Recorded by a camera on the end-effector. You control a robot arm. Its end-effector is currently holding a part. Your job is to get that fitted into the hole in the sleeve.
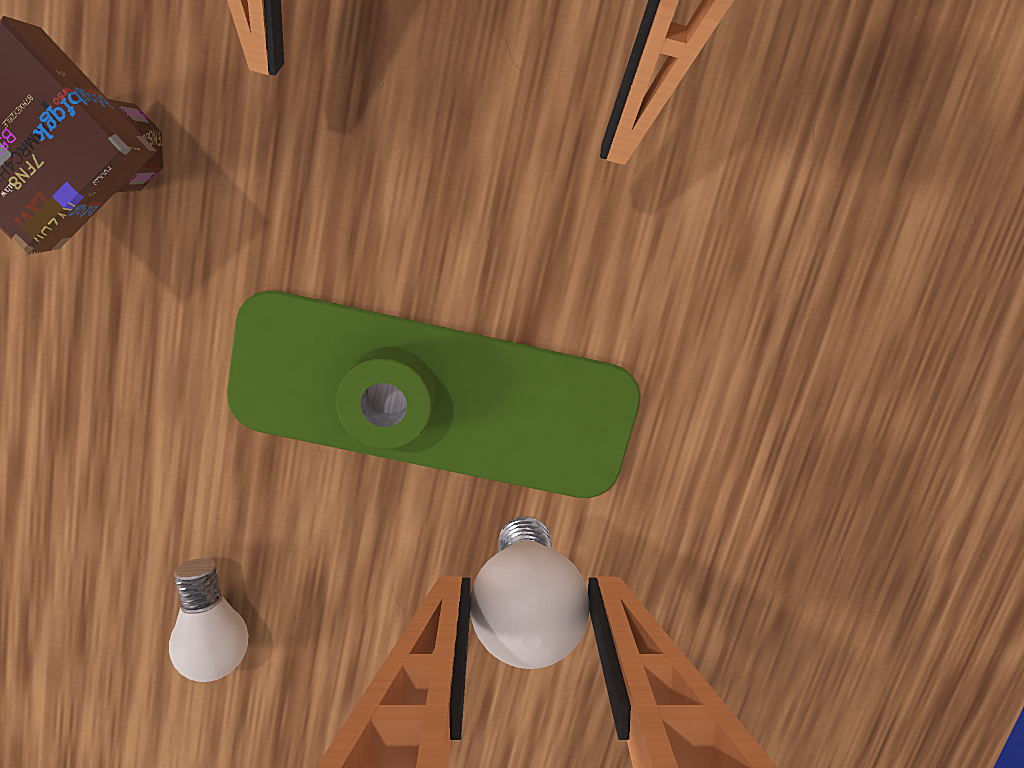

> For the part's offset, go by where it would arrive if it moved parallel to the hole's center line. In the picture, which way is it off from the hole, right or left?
right

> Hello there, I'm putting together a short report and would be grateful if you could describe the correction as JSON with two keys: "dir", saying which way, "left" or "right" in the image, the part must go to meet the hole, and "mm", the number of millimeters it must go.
{"dir": "left", "mm": 40}

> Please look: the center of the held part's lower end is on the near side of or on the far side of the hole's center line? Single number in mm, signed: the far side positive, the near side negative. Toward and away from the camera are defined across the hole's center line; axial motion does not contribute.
11

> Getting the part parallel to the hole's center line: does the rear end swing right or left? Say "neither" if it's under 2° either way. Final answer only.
neither

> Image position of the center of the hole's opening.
(383, 405)

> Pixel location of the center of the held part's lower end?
(524, 538)

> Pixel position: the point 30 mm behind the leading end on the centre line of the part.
(530, 617)

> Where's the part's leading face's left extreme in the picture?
(499, 534)

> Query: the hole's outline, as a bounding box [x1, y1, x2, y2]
[360, 383, 406, 427]

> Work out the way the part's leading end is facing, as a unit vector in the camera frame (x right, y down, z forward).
[0.00, -0.28, 0.96]

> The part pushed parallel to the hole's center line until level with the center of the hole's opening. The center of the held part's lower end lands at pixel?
(519, 466)

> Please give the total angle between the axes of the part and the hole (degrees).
0°
